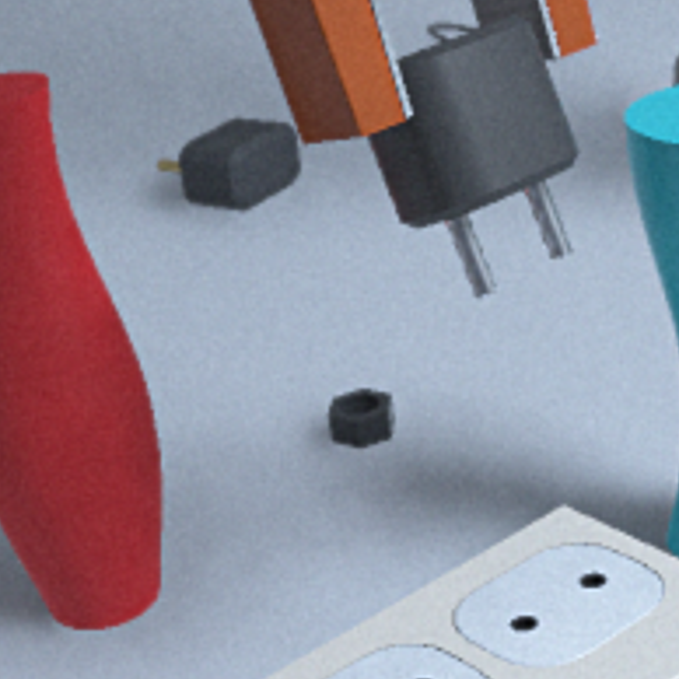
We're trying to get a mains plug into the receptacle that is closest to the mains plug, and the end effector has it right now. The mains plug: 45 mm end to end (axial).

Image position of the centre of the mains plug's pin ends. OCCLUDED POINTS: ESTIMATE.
[525, 275]
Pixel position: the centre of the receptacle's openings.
[559, 601]
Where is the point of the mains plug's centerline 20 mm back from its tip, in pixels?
[485, 173]
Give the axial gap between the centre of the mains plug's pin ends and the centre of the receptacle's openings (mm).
66.7
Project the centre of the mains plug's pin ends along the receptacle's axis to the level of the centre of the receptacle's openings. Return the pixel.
[553, 579]
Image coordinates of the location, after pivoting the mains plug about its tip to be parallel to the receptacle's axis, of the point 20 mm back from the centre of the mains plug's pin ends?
[516, 173]
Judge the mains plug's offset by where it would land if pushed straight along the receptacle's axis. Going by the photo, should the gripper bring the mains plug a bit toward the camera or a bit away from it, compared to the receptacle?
A bit toward the camera, 8.1 mm.
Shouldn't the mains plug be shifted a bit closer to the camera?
Yes
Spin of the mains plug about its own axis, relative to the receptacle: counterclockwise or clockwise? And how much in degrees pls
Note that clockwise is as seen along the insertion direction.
0°
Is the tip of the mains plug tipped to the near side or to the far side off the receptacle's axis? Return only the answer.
near side
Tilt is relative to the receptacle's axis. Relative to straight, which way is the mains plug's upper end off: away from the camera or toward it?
Its upper end is off away from the camera.
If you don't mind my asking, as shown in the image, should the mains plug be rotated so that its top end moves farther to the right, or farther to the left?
Its top end should move 16° farther to the right.
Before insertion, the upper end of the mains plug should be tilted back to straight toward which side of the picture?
Right
